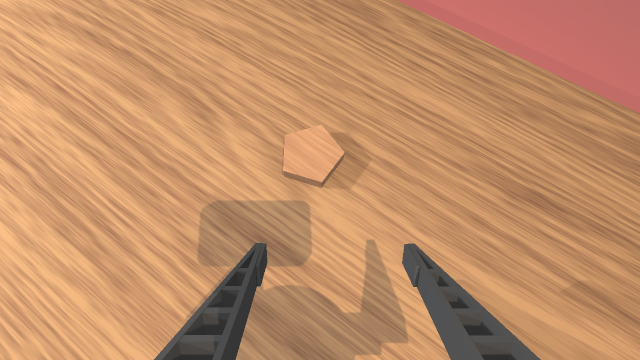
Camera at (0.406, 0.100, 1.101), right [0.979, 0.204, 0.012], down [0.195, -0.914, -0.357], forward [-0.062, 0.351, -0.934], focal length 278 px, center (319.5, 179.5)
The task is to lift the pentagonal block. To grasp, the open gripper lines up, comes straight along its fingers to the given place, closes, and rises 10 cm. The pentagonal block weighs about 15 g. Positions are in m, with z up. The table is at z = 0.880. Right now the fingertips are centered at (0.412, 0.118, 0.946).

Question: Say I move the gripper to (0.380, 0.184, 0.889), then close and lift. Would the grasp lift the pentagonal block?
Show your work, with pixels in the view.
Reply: Open fingertips: (261, 171) and (351, 172)
Their height above the table: 0.009 m
Way in: clear.
The fingers overlap it by 0.010 m from their tips.
Width at the pads: 0.041 m
Once gripped, the pads press on it about 20° from head-on.
Weight: about 15 g
Center of mass: (311, 155)
The pads can hold that.
Answer: Yes
